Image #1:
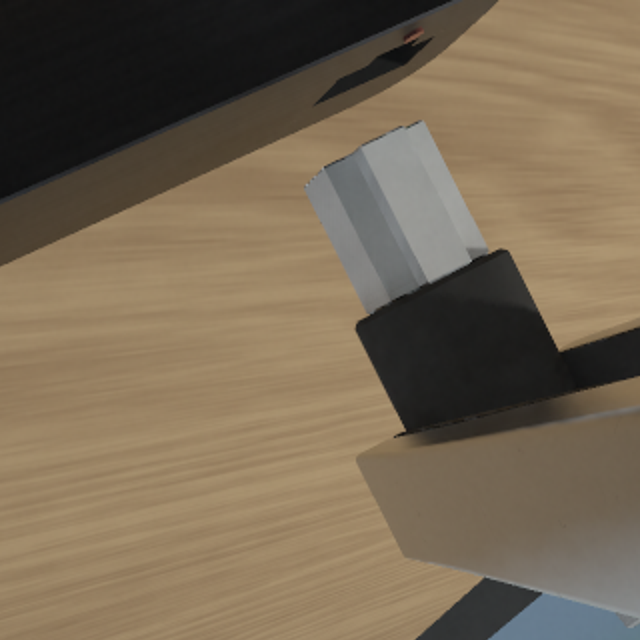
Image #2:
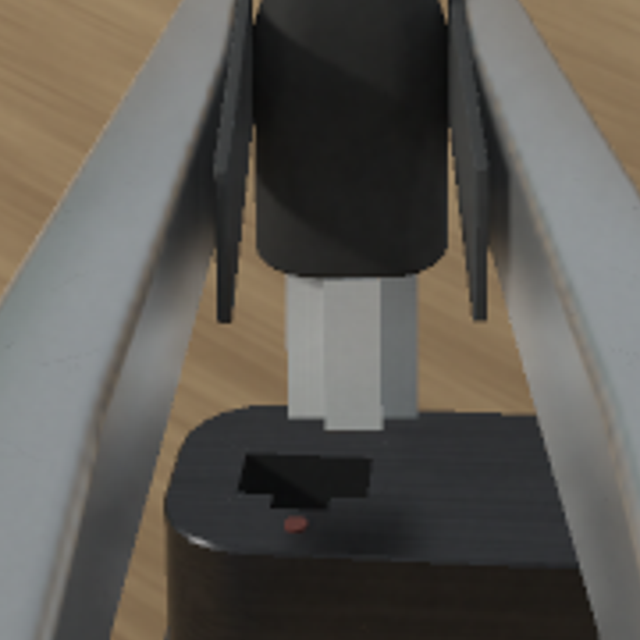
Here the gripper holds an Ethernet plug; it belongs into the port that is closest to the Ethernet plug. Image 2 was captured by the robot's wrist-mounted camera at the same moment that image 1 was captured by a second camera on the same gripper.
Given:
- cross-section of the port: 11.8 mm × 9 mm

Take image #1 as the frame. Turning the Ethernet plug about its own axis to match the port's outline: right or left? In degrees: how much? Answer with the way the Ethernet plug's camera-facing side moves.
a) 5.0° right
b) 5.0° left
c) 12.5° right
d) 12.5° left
a

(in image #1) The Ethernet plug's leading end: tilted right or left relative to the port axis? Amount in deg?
0.0°
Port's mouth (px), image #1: (373, 71)
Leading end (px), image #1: (361, 153)
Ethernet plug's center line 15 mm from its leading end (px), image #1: (428, 285)
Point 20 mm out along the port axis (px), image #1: (462, 249)
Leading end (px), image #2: (352, 401)
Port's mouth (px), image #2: (305, 475)
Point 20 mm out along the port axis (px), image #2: (302, 275)
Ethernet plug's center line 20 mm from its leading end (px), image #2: (351, 199)
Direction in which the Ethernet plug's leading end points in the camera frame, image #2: [0.01, 0.96, 0.28]
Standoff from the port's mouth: 6.7 mm
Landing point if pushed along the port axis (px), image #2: (353, 466)
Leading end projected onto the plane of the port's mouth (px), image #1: (331, 94)
